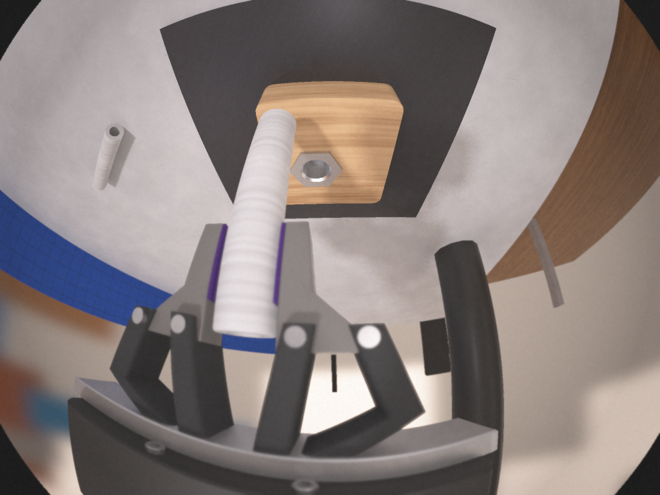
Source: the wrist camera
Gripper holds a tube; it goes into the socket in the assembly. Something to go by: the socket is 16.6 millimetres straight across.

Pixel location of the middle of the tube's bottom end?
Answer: (277, 124)
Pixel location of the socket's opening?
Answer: (316, 171)
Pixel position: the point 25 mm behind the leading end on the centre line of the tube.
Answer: (268, 162)
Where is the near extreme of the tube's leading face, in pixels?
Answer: (278, 108)
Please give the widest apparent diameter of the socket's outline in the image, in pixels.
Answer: 27
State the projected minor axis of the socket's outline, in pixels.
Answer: 19
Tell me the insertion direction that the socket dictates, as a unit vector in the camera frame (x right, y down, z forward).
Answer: [-0.03, -0.88, 0.47]
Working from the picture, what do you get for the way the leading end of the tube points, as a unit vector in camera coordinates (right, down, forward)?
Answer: [-0.03, -0.88, 0.47]
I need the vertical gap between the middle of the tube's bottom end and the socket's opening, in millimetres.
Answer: 17.4
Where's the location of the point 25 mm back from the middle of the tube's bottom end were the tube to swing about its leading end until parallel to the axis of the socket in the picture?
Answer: (268, 162)
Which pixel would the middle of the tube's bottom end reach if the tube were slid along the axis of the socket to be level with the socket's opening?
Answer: (282, 105)
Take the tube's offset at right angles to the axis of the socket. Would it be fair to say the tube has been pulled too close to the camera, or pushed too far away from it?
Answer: pulled
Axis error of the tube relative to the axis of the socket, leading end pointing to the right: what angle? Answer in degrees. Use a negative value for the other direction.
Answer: 0.0
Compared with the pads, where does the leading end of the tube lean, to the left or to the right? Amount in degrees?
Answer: 1.6° left
